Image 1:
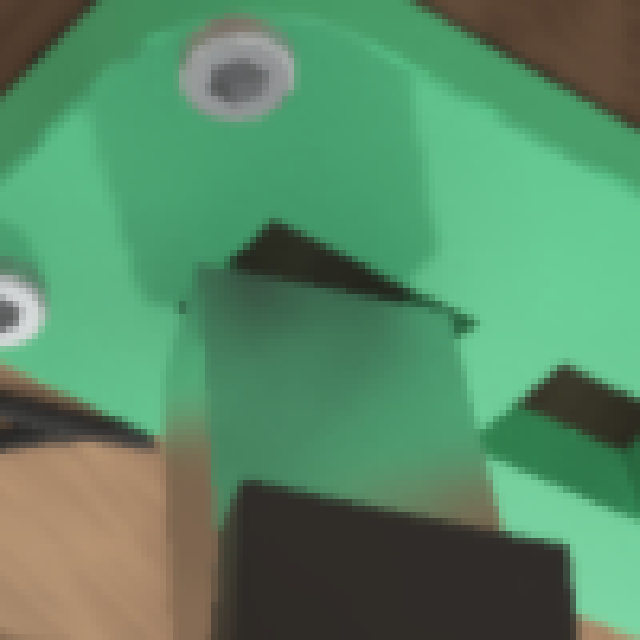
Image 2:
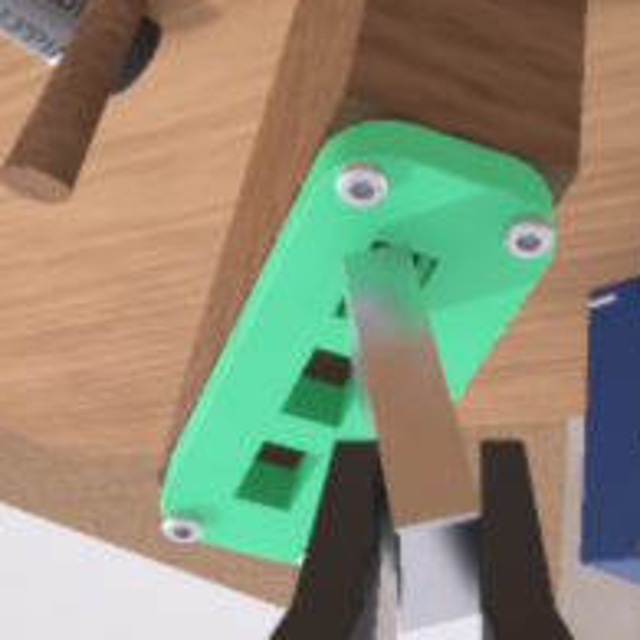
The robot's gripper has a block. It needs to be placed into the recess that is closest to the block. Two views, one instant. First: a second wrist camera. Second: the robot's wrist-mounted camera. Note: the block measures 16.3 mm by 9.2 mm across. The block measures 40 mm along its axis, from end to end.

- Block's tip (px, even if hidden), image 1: (305, 344)
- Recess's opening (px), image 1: (328, 317)
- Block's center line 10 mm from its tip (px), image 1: (316, 430)
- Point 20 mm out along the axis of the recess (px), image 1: (366, 556)
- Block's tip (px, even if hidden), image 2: (377, 291)
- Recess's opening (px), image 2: (385, 288)
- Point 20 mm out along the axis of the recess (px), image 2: (374, 421)
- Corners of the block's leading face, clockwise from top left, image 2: (345, 254), (404, 244), (407, 327), (350, 338)
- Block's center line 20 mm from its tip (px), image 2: (404, 413)
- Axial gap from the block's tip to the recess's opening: 1.8 mm
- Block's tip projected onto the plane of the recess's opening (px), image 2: (378, 281)
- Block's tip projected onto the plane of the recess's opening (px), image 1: (302, 324)
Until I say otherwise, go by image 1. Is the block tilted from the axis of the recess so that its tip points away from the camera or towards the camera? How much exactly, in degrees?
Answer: 15° away
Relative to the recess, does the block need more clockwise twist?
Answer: Yes.
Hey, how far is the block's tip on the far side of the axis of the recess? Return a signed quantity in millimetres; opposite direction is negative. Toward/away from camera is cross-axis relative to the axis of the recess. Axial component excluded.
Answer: +0.3
